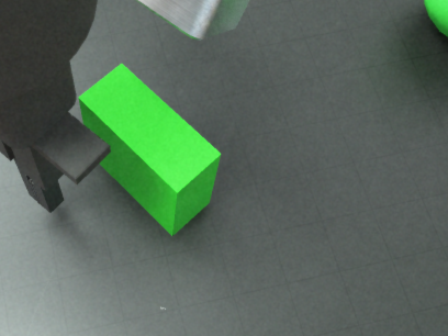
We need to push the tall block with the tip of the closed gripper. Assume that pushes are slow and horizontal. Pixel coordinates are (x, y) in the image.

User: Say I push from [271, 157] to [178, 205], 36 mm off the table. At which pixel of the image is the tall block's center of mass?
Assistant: [148, 153]

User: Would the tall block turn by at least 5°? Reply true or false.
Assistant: true
